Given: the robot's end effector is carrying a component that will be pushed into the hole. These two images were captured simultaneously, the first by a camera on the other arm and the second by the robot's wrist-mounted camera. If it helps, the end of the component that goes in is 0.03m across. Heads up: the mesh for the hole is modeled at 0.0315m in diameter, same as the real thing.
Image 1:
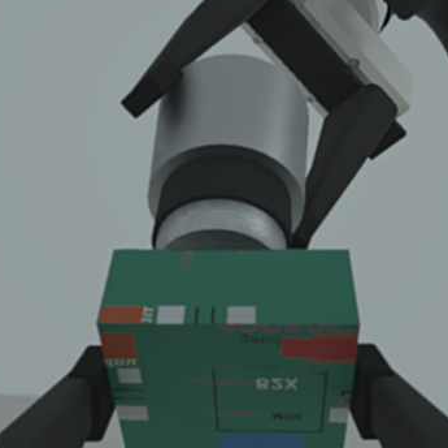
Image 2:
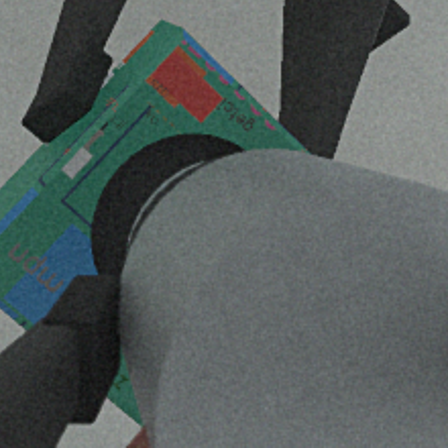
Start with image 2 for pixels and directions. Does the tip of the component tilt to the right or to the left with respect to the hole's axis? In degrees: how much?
0 deg
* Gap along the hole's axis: 12.4 mm
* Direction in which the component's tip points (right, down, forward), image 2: [-0.32, 0.02, 0.95]
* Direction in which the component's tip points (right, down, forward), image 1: [-0.06, 0.62, -0.79]
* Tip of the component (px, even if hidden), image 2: (221, 255)
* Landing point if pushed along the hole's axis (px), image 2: (201, 232)
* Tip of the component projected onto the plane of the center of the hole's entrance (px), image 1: (216, 319)
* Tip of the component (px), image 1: (219, 273)
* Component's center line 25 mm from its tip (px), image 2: (271, 303)
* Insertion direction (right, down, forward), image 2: [-0.31, -0.02, 0.95]
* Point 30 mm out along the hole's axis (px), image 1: (231, 222)
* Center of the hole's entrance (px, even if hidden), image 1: (226, 322)
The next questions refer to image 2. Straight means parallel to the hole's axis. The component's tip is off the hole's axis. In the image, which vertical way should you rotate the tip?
Up
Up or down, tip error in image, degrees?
Down 2°
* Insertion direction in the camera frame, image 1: [-0.03, 0.59, -0.81]
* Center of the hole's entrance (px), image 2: (188, 229)
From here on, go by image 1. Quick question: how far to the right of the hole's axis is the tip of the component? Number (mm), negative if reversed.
-2.2
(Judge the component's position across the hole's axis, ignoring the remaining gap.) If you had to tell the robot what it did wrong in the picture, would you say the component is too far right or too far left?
I'd say it's too far left.
